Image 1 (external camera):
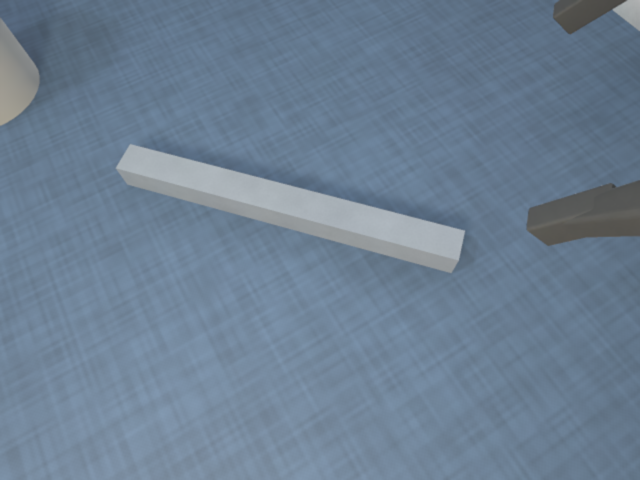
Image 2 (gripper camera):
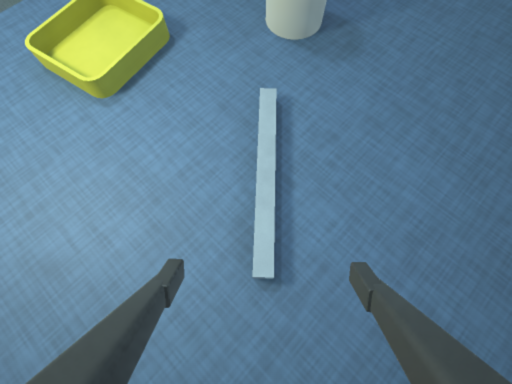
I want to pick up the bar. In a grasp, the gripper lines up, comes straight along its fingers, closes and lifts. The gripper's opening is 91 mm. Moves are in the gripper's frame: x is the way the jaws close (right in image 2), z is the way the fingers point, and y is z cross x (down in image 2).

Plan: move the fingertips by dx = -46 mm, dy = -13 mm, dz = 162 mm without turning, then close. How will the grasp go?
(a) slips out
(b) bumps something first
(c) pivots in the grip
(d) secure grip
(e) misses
b
